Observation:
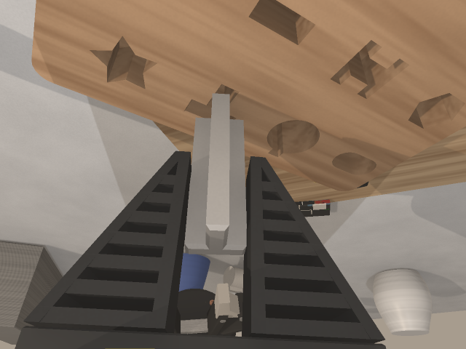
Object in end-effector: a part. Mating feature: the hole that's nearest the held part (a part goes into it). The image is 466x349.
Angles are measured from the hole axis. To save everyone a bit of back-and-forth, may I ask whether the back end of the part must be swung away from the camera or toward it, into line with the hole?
Away
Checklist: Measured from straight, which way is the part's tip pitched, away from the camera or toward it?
The tip is pitched 3° away from the camera.
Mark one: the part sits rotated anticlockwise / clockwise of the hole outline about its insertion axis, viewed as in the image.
anticlockwise
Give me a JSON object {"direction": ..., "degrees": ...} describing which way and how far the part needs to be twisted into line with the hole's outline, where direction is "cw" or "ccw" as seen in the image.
{"direction": "cw", "degrees": 26}
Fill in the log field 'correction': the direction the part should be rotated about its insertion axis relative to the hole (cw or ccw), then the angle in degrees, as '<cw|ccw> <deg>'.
cw 26
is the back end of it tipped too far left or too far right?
right
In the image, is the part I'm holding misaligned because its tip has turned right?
No
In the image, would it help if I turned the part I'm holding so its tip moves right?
Yes
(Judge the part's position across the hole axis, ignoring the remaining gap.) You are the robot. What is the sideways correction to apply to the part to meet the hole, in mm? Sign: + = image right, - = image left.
-0.9 mm
